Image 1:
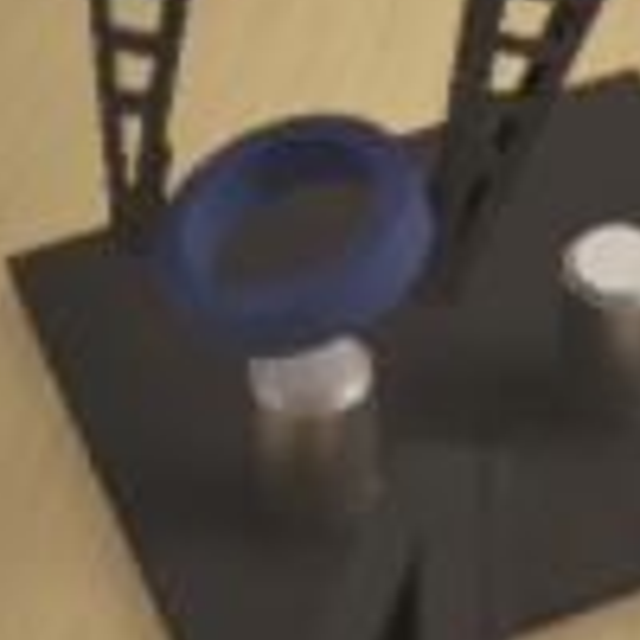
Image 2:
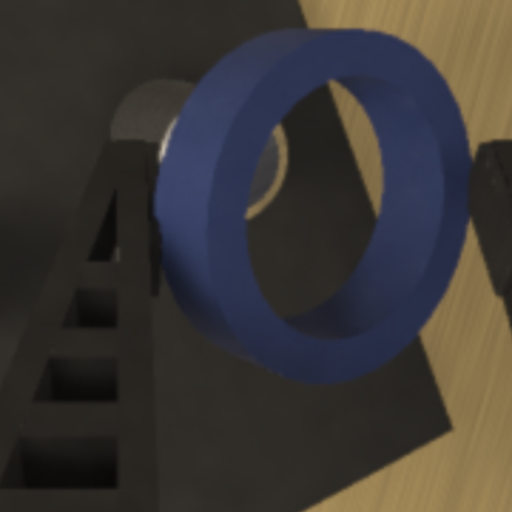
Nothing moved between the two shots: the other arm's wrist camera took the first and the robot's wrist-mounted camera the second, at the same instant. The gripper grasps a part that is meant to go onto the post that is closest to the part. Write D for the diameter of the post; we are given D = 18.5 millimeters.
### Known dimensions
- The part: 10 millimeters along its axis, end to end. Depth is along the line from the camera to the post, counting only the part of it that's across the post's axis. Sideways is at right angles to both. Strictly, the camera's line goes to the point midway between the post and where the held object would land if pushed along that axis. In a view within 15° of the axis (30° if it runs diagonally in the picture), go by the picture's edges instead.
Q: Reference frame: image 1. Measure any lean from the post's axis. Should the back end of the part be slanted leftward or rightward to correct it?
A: It should be slanted rightward.
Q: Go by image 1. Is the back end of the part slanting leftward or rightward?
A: It slants leftward.
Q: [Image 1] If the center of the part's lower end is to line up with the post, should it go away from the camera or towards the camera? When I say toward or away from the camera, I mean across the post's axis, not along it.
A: towards
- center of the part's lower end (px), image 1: (303,255)
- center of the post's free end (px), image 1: (309,361)
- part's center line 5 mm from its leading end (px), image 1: (290,232)
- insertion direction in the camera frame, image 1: [0.00, 0.62, 0.79]
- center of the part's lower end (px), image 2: (292,196)
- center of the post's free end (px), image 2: (229,161)
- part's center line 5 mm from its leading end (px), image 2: (322,203)
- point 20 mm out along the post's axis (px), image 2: (289,185)
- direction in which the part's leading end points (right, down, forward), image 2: [-0.52, -0.13, 0.84]
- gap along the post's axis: 21.0 mm
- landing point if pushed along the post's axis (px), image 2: (230,169)
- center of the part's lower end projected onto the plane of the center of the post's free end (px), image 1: (309,355)
